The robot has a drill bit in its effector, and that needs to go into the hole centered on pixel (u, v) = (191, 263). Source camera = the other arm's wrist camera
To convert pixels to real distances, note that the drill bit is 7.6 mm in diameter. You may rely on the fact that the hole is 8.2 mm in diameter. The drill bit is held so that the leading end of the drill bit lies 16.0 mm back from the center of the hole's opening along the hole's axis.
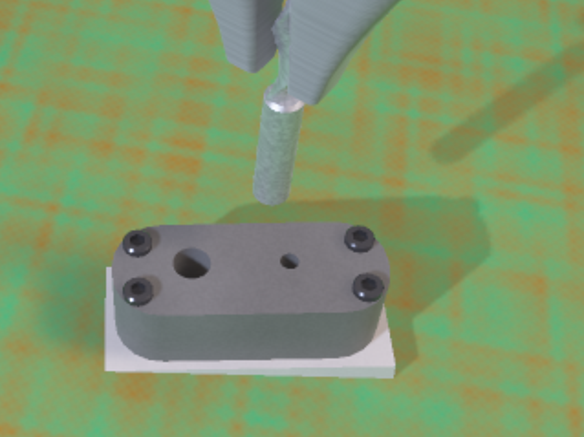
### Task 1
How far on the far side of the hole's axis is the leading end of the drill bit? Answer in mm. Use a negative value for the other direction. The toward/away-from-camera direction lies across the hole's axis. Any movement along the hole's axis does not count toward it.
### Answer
7.7
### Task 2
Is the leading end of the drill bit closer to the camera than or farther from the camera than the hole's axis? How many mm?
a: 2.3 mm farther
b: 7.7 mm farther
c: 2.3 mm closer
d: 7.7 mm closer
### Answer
b
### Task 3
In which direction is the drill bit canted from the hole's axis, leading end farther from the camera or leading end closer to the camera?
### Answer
Farther
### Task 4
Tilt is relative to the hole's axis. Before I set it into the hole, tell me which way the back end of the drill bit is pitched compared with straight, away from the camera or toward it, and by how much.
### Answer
Toward the camera by 3°
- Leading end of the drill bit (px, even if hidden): [270, 192]
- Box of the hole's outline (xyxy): [172, 247, 210, 278]
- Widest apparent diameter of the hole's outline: 38 px
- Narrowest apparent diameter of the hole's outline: 31 px
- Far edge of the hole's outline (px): [193, 247]
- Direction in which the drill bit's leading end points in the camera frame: [0.02, 0.58, 0.82]
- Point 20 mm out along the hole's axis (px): [193, 203]
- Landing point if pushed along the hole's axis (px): [265, 240]
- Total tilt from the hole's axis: 3°
